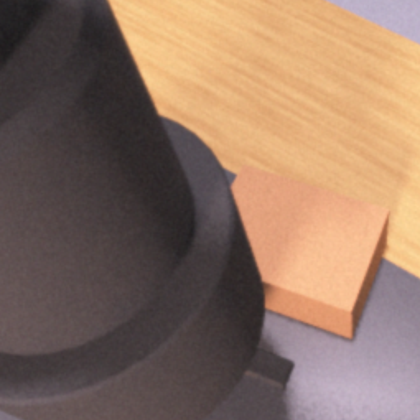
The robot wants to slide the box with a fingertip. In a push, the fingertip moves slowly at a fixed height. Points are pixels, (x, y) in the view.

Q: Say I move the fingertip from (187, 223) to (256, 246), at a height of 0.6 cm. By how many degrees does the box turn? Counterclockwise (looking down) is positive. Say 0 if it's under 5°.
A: 0
